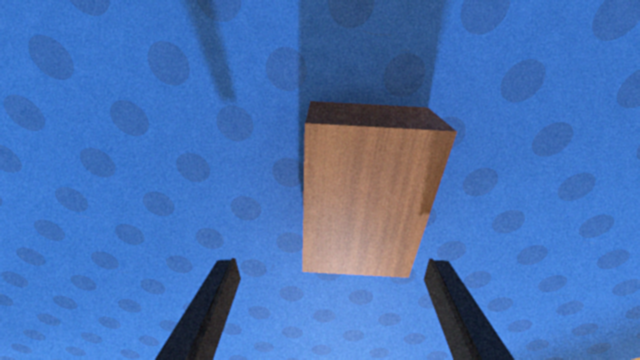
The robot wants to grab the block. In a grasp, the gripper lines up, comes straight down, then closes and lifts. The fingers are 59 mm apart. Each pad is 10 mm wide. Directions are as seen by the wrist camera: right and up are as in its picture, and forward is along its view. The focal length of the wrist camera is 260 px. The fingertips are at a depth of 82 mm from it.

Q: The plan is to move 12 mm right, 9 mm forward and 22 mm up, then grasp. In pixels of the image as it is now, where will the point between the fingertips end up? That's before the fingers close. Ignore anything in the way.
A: (364, 197)

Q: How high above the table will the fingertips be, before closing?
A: 17 mm

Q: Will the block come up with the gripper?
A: Yes.

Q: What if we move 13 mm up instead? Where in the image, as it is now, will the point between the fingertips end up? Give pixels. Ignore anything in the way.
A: (330, 226)

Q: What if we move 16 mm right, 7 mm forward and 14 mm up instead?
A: (376, 220)

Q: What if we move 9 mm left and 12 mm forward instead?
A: (303, 256)

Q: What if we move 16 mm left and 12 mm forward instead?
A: (284, 257)
